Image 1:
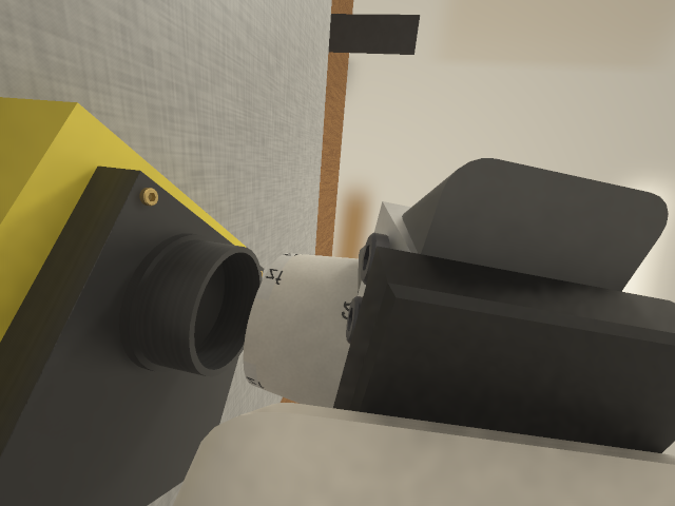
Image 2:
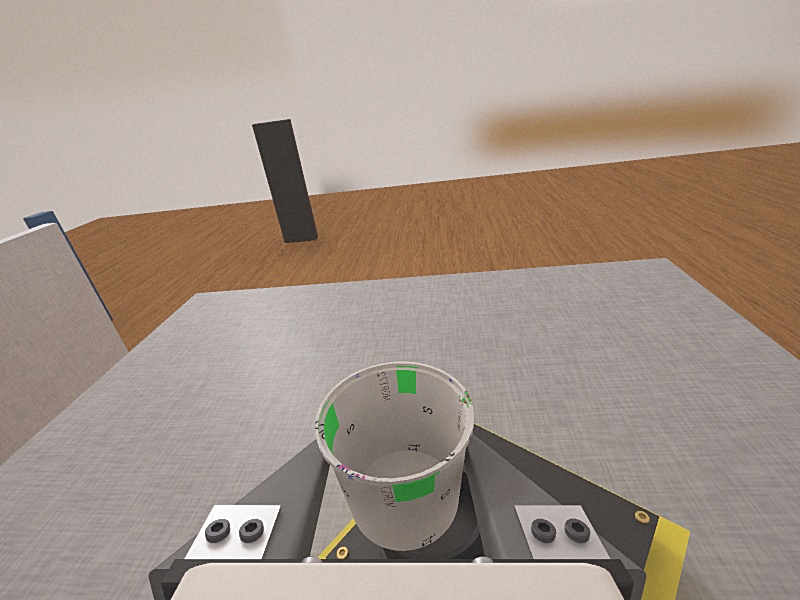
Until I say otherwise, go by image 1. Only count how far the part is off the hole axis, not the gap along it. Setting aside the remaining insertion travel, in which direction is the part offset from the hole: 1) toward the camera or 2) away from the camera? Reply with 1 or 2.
1

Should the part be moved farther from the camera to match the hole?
Yes

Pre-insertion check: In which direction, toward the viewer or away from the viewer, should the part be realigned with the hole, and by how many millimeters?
Away from the viewer, 13 mm

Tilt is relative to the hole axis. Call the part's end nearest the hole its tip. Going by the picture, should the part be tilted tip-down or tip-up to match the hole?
tip-down
